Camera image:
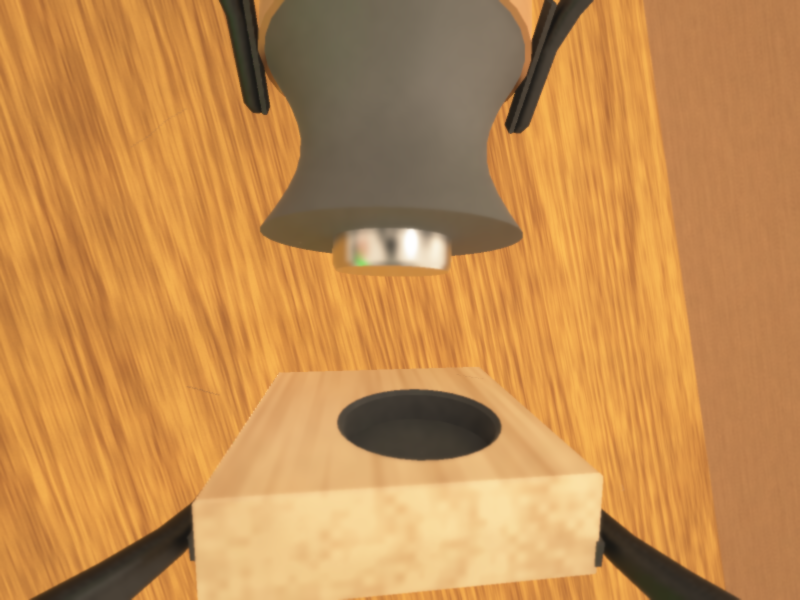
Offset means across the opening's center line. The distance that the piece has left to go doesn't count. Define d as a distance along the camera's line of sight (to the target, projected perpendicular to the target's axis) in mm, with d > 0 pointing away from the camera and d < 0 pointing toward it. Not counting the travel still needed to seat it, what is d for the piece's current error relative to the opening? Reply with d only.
12.6

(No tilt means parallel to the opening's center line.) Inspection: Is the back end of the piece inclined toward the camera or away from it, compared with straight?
The back end is inclined 8° away from the camera.

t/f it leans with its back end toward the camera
false

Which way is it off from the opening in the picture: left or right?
Left

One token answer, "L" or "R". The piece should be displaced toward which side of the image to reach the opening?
R

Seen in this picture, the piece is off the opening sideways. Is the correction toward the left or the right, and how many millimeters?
Toward the right, 5.8 mm
